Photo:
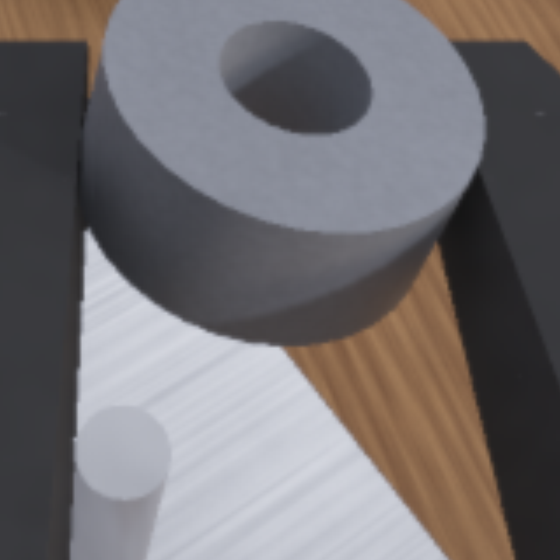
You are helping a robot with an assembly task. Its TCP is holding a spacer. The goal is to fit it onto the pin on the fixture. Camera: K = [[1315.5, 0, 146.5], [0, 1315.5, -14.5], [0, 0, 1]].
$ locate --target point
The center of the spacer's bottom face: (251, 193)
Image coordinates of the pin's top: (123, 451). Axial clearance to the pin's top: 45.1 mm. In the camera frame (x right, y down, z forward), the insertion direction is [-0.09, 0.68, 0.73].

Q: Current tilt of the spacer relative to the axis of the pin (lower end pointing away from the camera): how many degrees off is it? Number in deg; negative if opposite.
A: -7

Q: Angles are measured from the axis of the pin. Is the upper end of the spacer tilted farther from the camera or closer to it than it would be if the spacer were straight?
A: farther
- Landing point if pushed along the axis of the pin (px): (181, 455)

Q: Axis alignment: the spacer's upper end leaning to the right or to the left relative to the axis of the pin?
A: Right

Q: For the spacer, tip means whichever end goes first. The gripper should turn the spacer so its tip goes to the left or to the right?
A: So the tip goes to the right.
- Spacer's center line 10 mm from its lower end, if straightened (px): (273, 108)
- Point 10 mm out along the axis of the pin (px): (131, 405)
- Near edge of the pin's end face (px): (112, 498)
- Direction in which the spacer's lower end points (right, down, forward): [-0.19, 0.74, 0.65]
